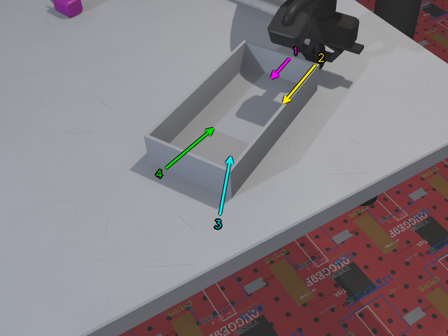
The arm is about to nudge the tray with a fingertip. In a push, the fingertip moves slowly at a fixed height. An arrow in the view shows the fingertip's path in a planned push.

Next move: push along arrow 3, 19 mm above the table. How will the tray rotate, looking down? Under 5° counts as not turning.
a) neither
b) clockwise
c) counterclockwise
a
